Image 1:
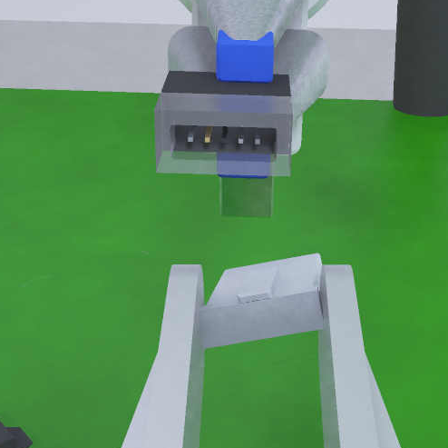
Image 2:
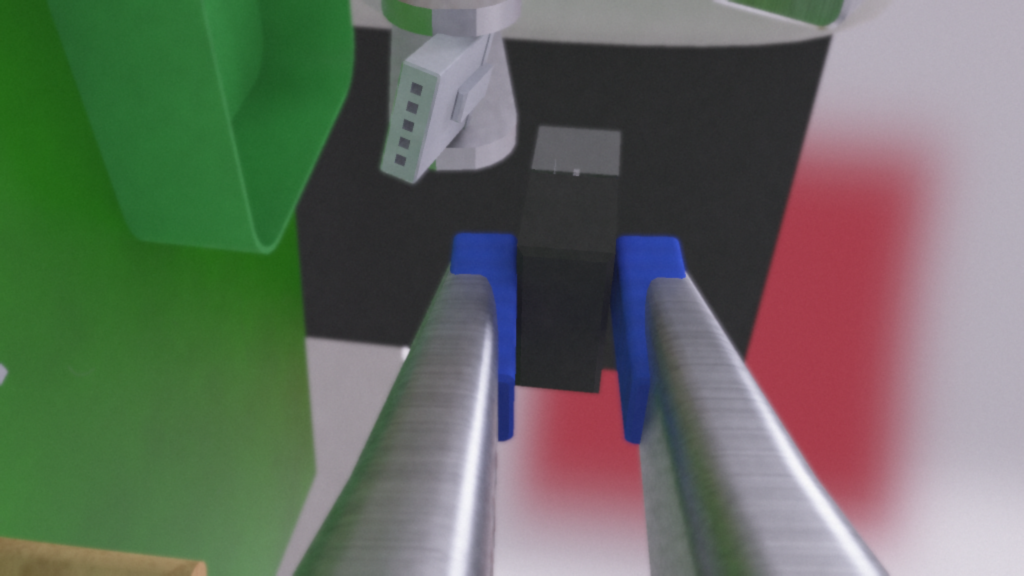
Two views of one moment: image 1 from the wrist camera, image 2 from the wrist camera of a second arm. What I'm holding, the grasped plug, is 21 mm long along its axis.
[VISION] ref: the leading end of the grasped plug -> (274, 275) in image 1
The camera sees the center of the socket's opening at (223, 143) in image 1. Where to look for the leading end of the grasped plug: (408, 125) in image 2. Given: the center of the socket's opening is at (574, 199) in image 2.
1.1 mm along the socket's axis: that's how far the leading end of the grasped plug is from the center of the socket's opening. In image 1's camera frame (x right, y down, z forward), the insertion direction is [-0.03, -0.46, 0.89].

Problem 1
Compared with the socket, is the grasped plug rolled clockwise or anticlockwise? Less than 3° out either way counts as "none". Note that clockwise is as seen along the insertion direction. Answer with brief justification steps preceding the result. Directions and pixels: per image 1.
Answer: Across its leading end, its midline runs from (227, 284) to (322, 267)
Matched to the socket, that would run from (226, 272) to (323, 279)
So it's rolled about 14° anticlockwise
Answer: Anticlockwise

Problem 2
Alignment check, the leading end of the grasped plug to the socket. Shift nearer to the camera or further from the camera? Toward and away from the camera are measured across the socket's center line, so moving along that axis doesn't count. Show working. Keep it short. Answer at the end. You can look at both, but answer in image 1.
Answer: Image 1: leading end at (274, 275), socket at (223, 143)
Image 2: leading end at (408, 125), socket at (574, 199)
Let g be the gap along the axis, d the offset away from image 1's camera, and s the offset to the right in image 1
s ≈ 8.4 mm
In image 1 it looks 19.3 mm out along the axis: 0.31 g + 0.95 d - 0.09 s = 19.3
In image 2 it looks 6.8 mm out along the axis: 0.57 g - 0.04 d + 0.82 s = 6.8
Solving: g = 1.3 mm, d = 20.7 mm
Answer: Nearer

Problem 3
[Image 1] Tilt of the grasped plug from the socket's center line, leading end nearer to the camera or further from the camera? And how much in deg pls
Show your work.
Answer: If it were straight, the grasped plug would be seen about 26° from end-on
It's seen about 17° from end-on
Its tail end leans 26 - 17 = 9° nearer to the camera, so its leading end points further from the camera
Answer: 9° further

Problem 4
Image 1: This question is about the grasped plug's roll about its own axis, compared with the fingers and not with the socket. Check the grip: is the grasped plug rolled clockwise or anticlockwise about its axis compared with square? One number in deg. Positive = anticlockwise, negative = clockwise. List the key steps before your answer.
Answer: Across its leading end, its midline runs from (227, 284) to (322, 267)
Square in the fingers, that would run from (226, 274) to (323, 277)
So it's rolled about 12° anticlockwise
Answer: 12

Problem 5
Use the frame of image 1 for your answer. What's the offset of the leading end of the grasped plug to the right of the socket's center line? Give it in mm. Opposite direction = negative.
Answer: 8.4

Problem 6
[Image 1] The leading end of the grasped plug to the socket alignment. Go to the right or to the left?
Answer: Left
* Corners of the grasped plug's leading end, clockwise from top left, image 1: (223, 269), (319, 252), (325, 282), (230, 299)
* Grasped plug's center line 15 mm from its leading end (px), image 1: (264, 305)
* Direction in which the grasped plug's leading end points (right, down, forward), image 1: [0.08, -0.30, 0.95]
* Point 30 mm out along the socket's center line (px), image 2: (587, 87)
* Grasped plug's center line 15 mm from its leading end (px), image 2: (449, 84)
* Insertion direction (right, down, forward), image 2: [-0.12, 0.65, -0.75]
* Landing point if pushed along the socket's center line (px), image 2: (406, 130)
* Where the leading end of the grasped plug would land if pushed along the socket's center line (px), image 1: (274, 272)

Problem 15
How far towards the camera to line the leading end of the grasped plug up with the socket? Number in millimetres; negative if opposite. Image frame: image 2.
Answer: -3.5
